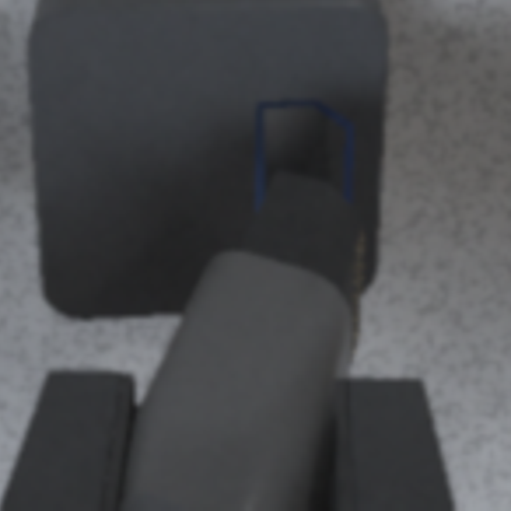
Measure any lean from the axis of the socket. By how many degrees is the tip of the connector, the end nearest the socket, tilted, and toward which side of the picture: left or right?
23° to the right

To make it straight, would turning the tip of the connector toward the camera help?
Yes

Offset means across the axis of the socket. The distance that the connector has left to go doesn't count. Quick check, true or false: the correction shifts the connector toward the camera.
False

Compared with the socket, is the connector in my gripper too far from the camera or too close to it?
It's too close to the camera.
